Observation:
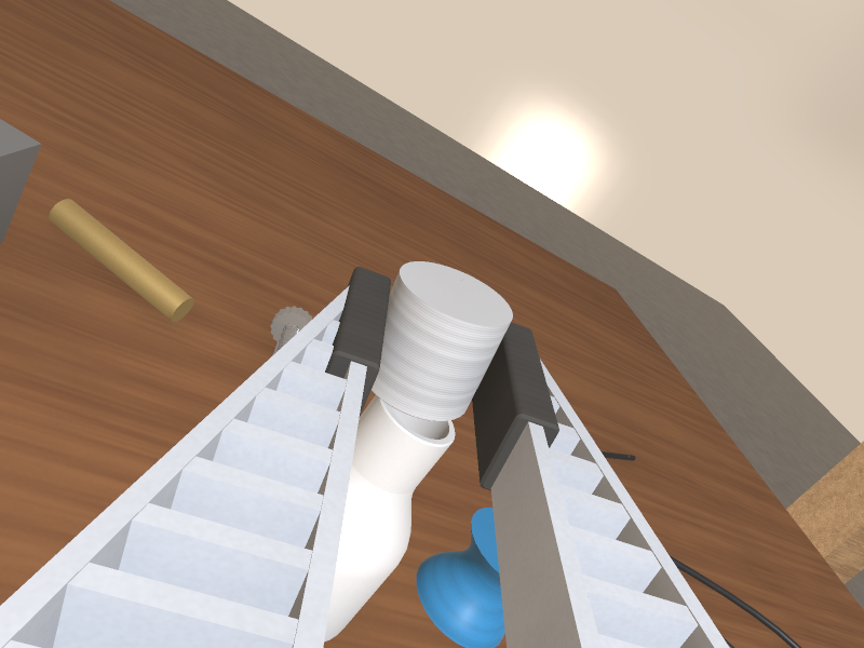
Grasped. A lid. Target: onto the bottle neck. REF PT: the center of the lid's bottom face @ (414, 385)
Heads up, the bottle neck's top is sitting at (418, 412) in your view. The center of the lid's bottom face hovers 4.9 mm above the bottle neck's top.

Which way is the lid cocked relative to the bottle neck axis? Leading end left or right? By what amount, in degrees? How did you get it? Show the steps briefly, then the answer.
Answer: Leading end at (414, 385)
20 mm back along its center line: (452, 301)
If it were straight, that would be at (470, 310)
The difference has a component of 19.4 px left
At about 5.22 px/mm, that's 19.4 / 5.22 = 3.7 mm
Its back end leans asin(3.7 / 20) = 11° that way, so its leading end points right
Answer: 11 degrees right
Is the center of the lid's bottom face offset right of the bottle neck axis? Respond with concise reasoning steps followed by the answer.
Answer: Leading end at (414, 385), bottle neck at (418, 412)
Gap along the axis ≈ 4.9 mm
Pushed straight on, it lands at (401, 402)
Its miss has a component of 19.6 px left
Scale that way ≈ 4.86 px/mm
Offset = 19.6 / 4.86 = 4.0 mm
Answer: no
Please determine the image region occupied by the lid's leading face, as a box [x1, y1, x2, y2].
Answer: [360, 351, 467, 422]
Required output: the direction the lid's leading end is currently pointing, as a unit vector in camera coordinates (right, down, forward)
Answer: [-0.37, 0.83, 0.42]
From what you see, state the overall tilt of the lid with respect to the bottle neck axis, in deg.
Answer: 11
